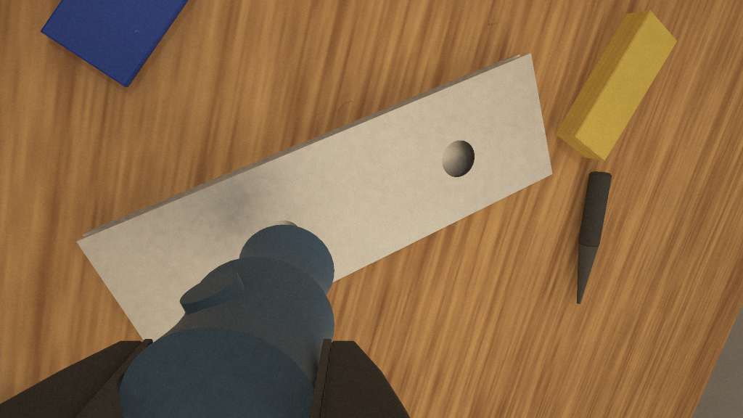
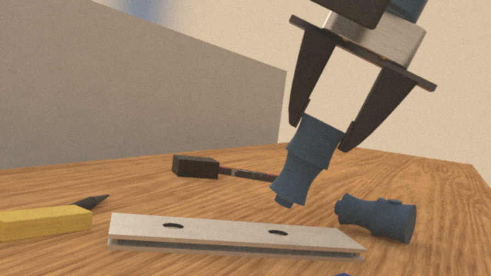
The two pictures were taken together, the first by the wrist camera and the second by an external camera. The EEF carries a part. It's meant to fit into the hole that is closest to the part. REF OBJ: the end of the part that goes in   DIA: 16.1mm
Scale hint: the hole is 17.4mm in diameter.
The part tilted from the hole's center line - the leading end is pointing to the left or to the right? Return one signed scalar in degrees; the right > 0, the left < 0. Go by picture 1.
+19

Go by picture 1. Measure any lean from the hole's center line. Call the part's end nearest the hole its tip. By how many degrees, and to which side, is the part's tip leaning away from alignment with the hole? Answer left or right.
19 degrees, right

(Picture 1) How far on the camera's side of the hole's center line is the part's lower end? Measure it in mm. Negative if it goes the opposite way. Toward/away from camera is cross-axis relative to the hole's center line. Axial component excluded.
+0.3
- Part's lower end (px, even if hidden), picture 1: [290, 260]
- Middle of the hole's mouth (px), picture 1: [282, 239]
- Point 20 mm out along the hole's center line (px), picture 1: [289, 256]
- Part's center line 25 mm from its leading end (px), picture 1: [276, 292]
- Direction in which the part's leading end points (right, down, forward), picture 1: [0.00, -0.29, 0.96]
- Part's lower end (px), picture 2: [282, 204]
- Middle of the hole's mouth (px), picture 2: [278, 232]
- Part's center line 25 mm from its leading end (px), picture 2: [296, 178]
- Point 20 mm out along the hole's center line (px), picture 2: [281, 209]
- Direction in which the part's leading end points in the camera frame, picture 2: [-0.45, 0.89, 0.09]
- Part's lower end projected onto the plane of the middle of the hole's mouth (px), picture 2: [278, 232]
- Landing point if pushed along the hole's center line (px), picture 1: [280, 239]

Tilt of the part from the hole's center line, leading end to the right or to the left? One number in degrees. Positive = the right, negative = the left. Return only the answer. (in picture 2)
-19

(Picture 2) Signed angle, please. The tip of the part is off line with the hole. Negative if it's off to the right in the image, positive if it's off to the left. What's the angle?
19°
